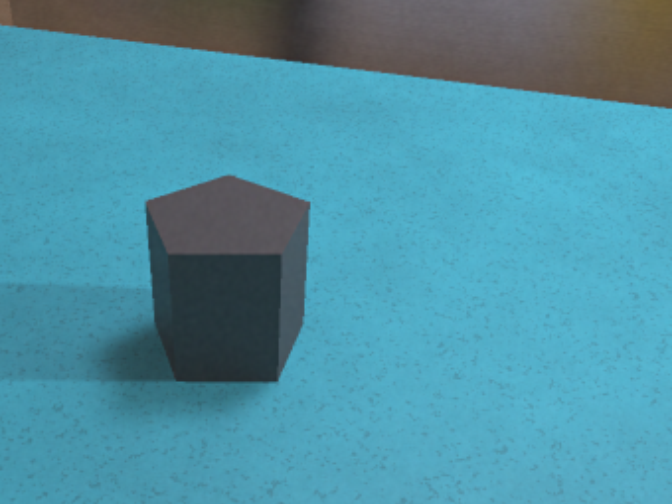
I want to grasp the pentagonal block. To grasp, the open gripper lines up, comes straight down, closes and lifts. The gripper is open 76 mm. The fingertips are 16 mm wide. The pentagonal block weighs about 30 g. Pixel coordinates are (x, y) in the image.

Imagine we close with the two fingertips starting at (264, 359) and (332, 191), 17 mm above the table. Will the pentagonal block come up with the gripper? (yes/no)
yes
